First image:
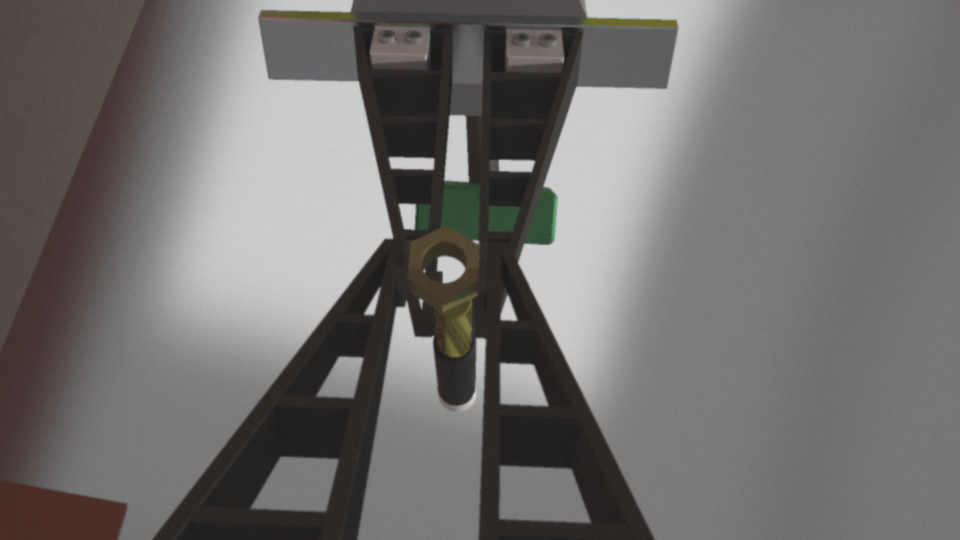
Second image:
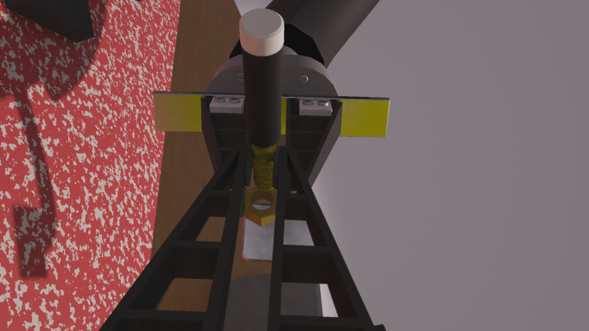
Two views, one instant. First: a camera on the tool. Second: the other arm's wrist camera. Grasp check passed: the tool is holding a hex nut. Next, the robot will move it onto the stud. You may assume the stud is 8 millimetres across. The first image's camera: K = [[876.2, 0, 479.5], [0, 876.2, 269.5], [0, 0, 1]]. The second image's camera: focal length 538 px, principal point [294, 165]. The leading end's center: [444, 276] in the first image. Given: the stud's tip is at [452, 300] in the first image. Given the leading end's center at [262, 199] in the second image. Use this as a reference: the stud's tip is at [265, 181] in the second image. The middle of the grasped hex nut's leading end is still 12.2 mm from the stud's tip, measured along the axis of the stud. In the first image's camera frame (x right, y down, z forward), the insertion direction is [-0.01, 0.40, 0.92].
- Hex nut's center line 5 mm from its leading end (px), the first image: [444, 265]
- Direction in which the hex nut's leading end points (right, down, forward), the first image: [-0.01, 0.40, 0.92]
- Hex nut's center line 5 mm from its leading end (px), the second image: [262, 206]
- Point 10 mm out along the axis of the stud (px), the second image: [265, 196]
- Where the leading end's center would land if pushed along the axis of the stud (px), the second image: [261, 181]
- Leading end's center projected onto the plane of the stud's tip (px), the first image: [446, 300]
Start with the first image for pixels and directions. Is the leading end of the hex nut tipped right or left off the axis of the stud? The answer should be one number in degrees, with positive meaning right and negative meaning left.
0
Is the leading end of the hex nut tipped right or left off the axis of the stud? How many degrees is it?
0°
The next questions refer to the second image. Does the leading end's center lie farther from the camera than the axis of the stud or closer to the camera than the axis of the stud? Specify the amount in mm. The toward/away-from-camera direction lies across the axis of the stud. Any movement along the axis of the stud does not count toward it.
0.2 mm farther
